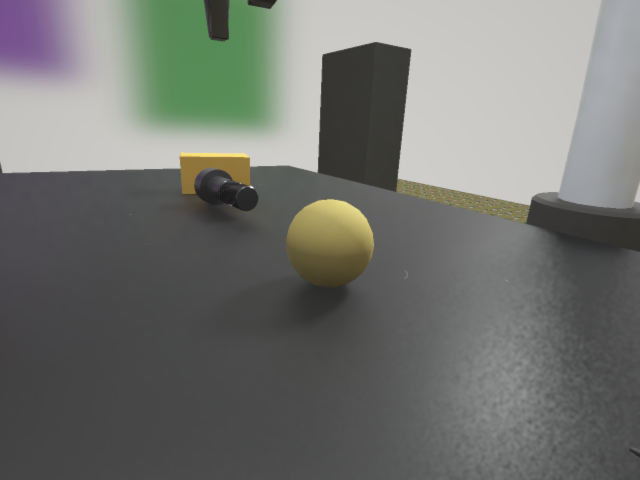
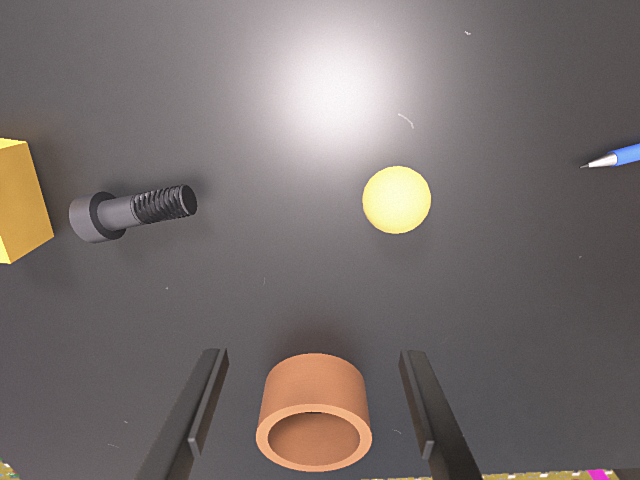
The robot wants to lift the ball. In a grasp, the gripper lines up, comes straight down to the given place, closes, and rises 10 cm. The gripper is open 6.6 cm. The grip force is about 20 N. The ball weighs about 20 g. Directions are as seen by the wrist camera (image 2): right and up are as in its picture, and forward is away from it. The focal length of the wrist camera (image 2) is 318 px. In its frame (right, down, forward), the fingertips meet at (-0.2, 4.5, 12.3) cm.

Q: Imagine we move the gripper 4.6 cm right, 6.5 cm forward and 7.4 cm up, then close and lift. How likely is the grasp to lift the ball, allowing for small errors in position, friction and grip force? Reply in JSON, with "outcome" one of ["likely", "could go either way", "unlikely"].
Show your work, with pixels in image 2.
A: Open fingertips: (338, 190) and (450, 191)
Their height above the table: 2.0 cm
Way in: clear.
The fingers overlap it by 1.9 cm from their tips.
Width at the pads: 3.8 cm
Once gripped, the pads press on it about 15° from head-on.
Weight: about 20 g
Center of mass: (395, 200), 0.6 cm horizontally from the middle of where it's gripped
The pads can hold that.
Answer: {"outcome": "likely"}

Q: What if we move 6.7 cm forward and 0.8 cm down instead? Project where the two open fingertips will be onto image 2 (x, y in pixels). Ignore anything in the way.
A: (260, 327) and (370, 328)

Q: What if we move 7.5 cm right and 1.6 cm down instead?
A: (421, 398) and (593, 399)
